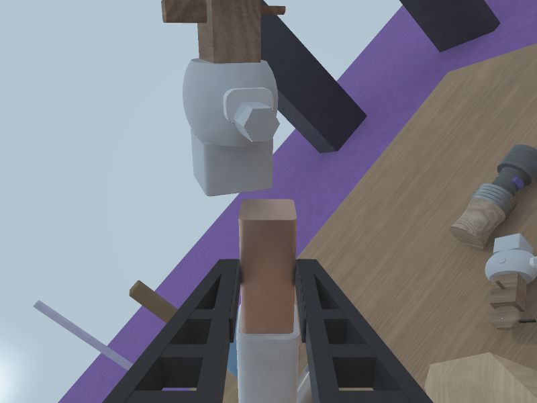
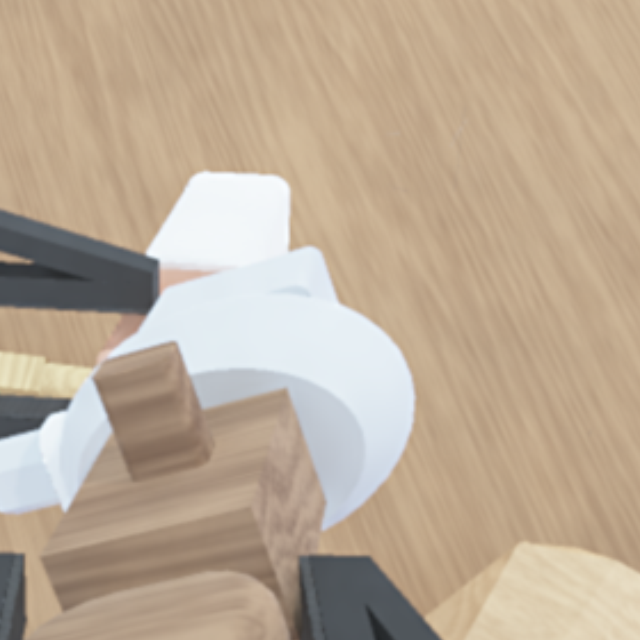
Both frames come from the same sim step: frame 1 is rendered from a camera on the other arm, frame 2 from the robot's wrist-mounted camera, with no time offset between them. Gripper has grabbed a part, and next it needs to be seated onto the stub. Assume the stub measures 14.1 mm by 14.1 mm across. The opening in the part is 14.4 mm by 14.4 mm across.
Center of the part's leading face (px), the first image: (231, 181)
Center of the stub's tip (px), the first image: (267, 208)
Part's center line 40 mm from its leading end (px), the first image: (227, 25)
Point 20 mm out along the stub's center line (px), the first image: (267, 130)
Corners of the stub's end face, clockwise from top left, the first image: (241, 199), (293, 199), (297, 220), (238, 220)
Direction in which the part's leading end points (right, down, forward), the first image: [-0.01, 0.92, 0.39]
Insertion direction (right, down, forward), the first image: [0.00, 0.93, 0.36]
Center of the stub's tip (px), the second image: (157, 410)
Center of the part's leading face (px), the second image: (264, 343)
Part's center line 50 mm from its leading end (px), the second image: (180, 566)
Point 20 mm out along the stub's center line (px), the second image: (125, 484)
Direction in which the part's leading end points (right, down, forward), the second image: [0.18, -0.36, 0.92]
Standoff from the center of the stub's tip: 3.3 mm
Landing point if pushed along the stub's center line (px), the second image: (266, 334)
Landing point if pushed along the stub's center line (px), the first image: (232, 192)
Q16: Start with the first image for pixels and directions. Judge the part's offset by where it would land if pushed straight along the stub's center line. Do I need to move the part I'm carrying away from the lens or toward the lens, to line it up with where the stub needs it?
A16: I need to move it toward the lens.
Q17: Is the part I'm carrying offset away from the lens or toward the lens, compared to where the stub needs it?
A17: It's offset away from the lens.
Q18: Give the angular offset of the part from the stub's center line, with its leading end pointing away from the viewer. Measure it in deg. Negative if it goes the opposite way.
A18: +2
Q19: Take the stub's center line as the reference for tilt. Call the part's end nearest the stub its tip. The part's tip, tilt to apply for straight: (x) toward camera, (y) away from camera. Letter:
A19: x
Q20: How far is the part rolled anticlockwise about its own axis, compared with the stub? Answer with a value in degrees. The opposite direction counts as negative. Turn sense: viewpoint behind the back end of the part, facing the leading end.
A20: +20
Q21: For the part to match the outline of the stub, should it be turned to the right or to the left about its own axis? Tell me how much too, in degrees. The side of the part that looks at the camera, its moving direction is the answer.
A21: Left, 20 deg
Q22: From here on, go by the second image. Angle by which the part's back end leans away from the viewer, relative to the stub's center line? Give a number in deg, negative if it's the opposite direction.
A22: +1
